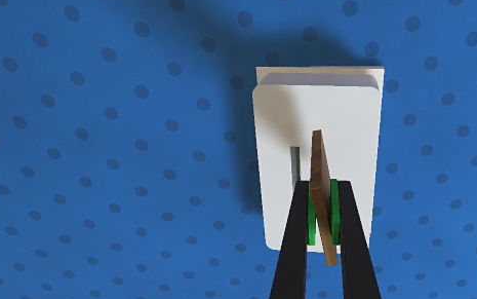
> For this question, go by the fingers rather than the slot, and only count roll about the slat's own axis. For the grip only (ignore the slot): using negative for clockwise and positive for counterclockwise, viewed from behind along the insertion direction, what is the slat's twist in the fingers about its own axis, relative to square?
10°

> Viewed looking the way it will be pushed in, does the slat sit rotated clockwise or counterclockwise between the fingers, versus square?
counterclockwise

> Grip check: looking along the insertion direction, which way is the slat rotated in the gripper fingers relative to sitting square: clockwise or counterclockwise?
Counterclockwise

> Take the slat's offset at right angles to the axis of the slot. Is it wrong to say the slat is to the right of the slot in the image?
No

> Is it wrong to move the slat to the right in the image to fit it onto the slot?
Yes

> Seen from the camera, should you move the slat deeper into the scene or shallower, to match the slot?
Deeper

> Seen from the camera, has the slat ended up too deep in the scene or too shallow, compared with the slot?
Too shallow

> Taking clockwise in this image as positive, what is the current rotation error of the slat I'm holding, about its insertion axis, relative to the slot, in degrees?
-10°

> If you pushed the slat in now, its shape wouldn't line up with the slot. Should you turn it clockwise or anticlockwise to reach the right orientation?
Turn it clockwise.

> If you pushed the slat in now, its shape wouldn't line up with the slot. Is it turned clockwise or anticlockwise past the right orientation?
It's turned anticlockwise past it.

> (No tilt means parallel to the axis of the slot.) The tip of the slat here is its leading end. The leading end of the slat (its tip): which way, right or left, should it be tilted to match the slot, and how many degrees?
Right, 4°

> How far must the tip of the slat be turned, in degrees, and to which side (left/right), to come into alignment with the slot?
4 degrees, right
